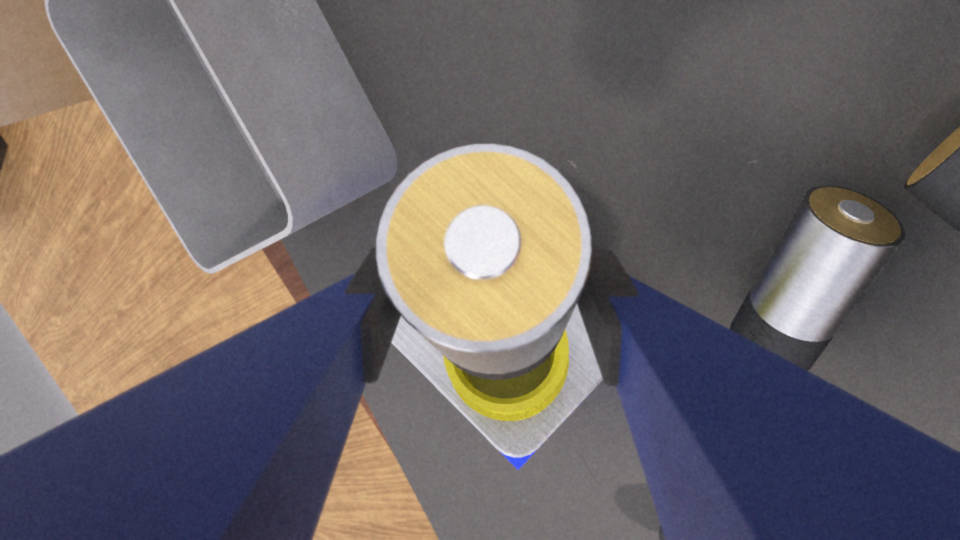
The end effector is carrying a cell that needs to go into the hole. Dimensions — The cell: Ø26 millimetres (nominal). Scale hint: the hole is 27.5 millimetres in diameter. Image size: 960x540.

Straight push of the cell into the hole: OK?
Yes. It's lined up and straight, so guide it straight in.
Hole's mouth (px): [505, 348]
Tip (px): [497, 310]
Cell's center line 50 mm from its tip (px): [483, 243]
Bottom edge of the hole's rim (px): [505, 398]
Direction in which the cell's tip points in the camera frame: [0.06, 0.22, 0.97]

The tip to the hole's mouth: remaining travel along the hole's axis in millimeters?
Hard to tell when looking along the axis: probably 56 to 77 mm. A side view would help.
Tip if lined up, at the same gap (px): [497, 311]
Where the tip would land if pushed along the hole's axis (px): [505, 347]
